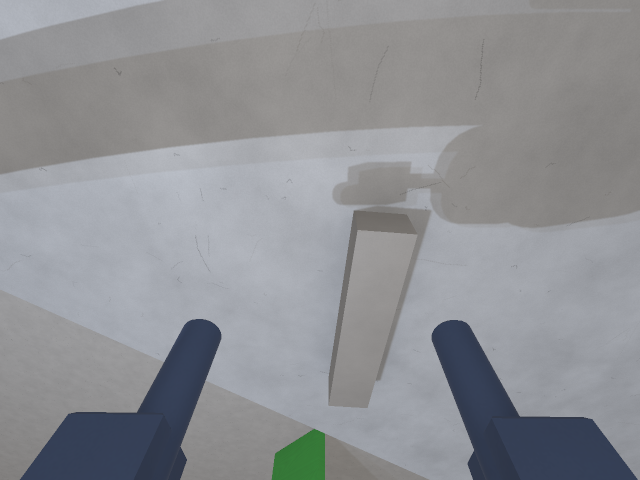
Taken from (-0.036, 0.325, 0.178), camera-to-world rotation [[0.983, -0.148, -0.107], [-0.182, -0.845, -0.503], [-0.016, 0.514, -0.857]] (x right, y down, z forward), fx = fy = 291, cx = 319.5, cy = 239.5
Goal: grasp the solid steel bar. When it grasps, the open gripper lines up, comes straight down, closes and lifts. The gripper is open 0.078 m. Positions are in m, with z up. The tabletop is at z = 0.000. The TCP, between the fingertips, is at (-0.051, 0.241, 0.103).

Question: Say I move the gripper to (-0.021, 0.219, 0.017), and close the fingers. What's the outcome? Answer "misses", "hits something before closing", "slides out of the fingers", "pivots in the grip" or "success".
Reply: pivots in the grip
